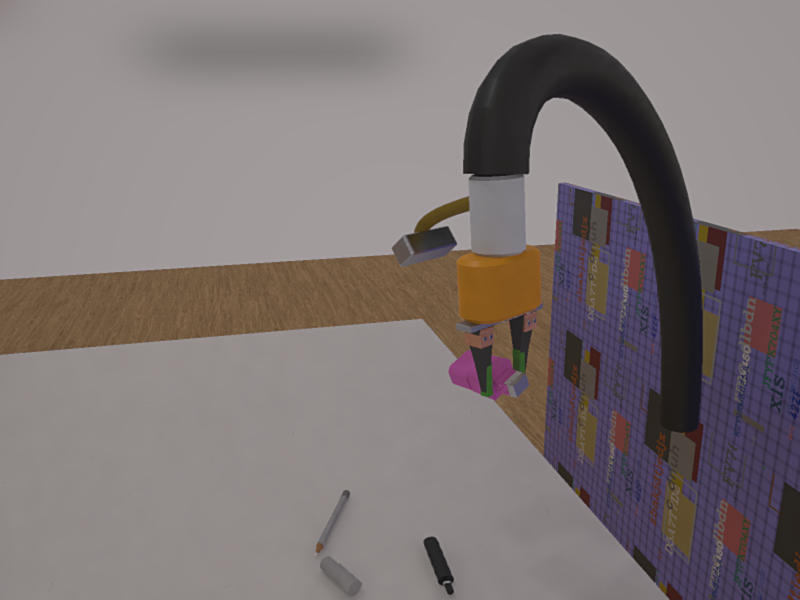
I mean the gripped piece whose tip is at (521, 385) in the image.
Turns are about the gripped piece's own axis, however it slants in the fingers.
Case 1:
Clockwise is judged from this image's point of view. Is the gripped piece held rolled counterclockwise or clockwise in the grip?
Counterclockwise
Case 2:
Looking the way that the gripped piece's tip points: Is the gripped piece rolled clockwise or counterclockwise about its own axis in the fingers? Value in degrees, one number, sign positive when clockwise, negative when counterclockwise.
20
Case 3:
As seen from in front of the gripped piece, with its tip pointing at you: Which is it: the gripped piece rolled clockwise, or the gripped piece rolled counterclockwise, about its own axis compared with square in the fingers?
Counterclockwise
